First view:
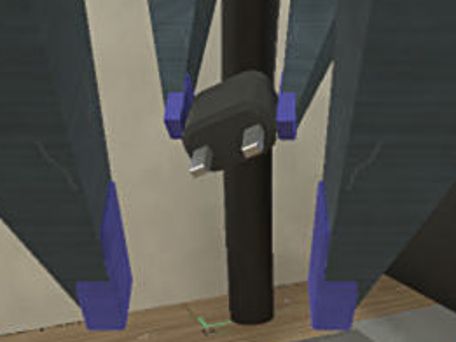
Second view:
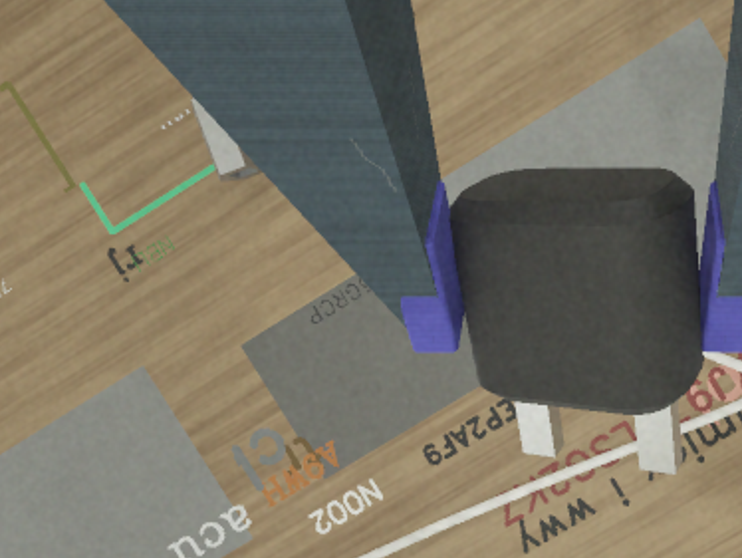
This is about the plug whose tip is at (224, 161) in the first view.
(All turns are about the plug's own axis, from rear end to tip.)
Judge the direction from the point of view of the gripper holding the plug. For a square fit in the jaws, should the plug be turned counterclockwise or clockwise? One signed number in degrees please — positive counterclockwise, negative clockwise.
21
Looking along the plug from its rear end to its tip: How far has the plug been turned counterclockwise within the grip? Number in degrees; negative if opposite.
-21
